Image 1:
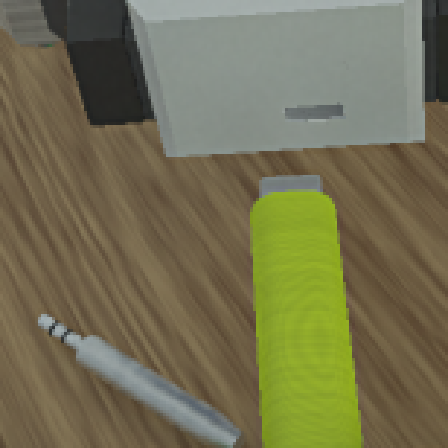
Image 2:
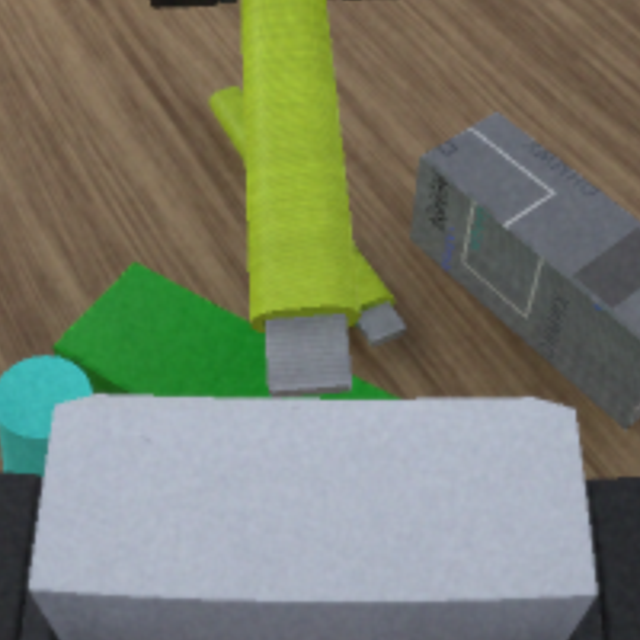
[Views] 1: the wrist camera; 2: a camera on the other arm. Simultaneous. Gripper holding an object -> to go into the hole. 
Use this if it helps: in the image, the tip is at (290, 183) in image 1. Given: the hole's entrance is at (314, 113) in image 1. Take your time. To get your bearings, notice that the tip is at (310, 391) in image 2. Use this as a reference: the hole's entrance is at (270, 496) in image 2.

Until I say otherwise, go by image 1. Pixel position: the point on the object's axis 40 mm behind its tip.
(310, 420)
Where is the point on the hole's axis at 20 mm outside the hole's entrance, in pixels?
(316, 231)
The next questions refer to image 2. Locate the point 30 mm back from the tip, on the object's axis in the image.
(290, 102)
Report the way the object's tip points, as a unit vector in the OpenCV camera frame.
[0.06, 0.86, -0.51]
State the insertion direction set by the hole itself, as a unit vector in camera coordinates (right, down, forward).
[-0.02, 0.72, -0.69]
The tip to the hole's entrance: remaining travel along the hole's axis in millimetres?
11 mm
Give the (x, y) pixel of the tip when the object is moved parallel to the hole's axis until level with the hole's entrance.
(309, 503)
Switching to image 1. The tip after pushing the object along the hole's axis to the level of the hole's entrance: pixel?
(291, 121)
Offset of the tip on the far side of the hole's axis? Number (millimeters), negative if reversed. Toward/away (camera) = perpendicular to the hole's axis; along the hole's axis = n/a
+2
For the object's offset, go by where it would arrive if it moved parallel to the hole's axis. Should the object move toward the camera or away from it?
toward
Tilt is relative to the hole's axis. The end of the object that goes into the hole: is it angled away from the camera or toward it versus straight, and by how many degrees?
Away from the camera, 14°
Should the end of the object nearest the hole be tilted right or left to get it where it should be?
right
